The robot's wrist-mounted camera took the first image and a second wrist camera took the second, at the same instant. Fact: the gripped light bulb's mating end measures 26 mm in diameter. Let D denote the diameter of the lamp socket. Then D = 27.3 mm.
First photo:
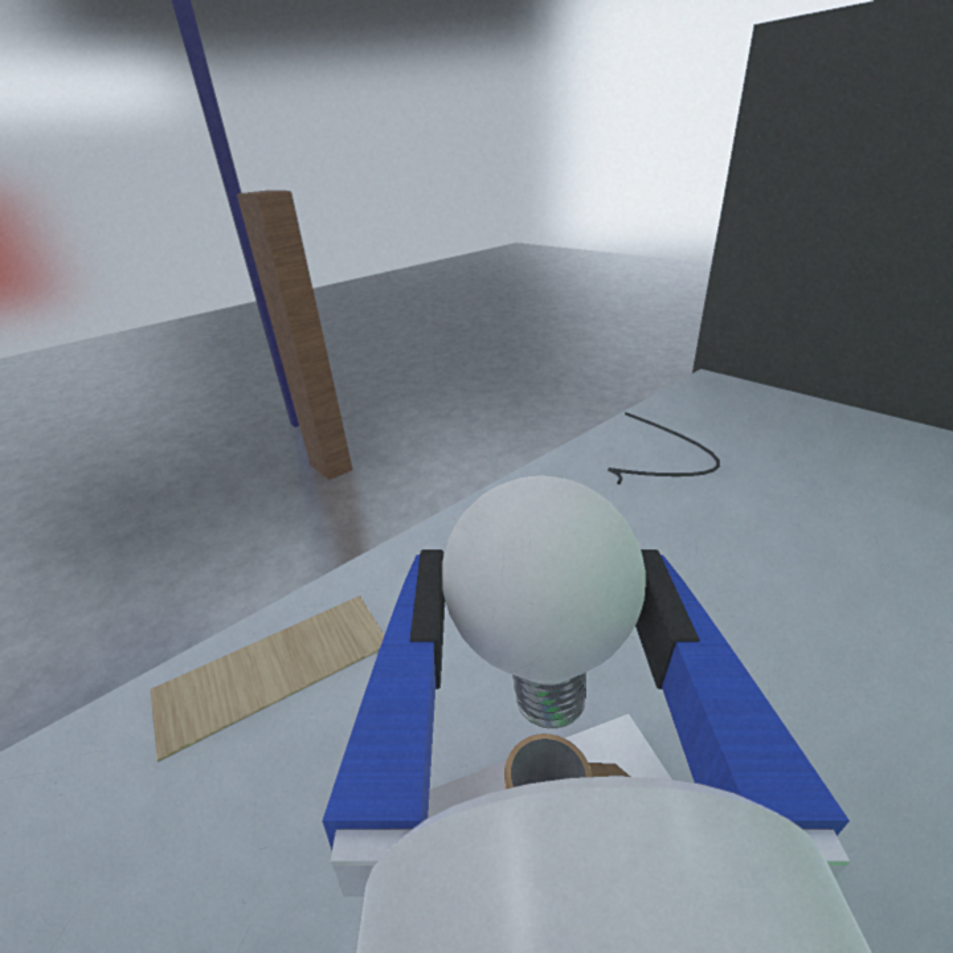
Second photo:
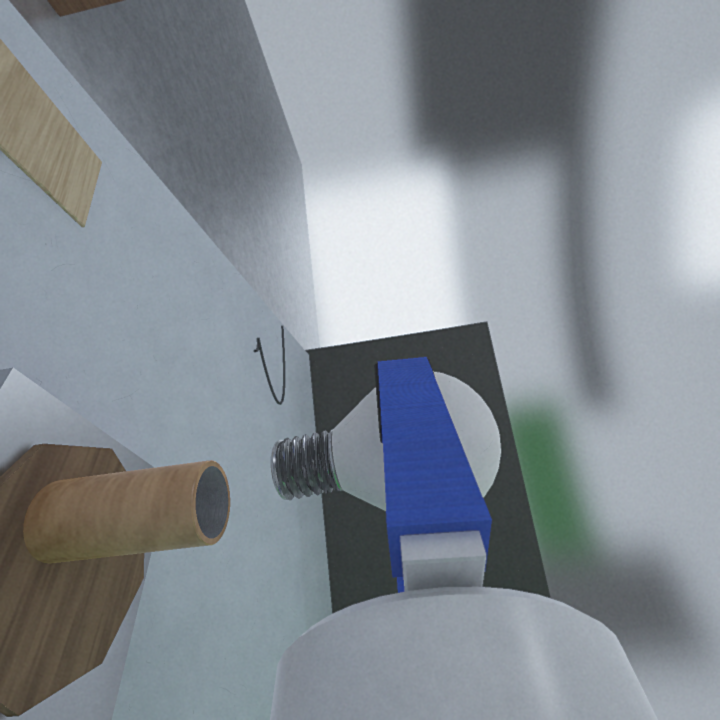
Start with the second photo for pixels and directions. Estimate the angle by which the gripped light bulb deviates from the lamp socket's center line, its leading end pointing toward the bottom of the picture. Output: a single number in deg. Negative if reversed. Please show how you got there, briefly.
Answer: Leading end at (281, 469)
50 mm back along its center line: (397, 448)
If it were straight, that would be at (398, 454)
The difference has a component of 6.1 px toward the top of the picture
At about 2.5 px/mm, that's 6.1 / 2.5 = 2.4 mm
Its rear end leans asin(2.4 / 50) = 3° that way, so its leading end points toward the bottom of the picture
=> 3

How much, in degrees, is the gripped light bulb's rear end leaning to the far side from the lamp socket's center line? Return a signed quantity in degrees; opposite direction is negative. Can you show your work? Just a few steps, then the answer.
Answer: If it were straight, the gripped light bulb would be seen about 72° from end-on
It's seen about 70° from end-on
Its rear end leans 72 - 70 = 2° to the near side, so its leading end points to the far side
=> -2

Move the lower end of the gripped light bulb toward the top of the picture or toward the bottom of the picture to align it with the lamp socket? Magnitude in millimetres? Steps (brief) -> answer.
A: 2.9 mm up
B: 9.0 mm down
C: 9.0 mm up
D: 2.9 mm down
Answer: Leading end at (281, 469), lamp socket at (213, 501)
Gap along the axis ≈ 25.0 mm
Pushed straight in, it lands at (225, 477)
Its miss has a component of 22.6 px toward the top of the picture
Scale that way ≈ 2.52 px/mm
Offset = 22.6 / 2.52 = 9.0 mm
=> B

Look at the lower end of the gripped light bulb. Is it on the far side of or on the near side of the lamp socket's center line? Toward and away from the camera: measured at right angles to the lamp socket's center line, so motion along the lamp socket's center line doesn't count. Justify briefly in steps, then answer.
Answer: The second photo: leading end at (281, 469), lamp socket at (213, 501)
The first photo: leading end at (551, 697), lamp socket at (548, 774)
Let g be the gap along the axis, d the offset away from the second photo's camera, and s the offset downward in the second photo
s ≈ -9.0 mm
In the second photo it looks 27.3 mm out along the axis: 0.89 g + 0.45 d + 0.01 s = 27.3
In the first photo it looks 0.2 mm across the axis (right is positive): 0.63 d + 0.78 s = 0.2
Solving: g = 25.0 mm, d = 11.5 mm
=> far side
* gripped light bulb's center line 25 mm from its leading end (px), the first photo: (547, 652)
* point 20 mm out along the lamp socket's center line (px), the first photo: (549, 743)
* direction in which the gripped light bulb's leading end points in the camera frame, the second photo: [-0.97, 0.21, 0.13]
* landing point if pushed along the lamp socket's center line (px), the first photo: (549, 736)

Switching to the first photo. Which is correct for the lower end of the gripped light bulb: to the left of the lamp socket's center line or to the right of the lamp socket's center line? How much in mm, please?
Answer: 0.1 mm right
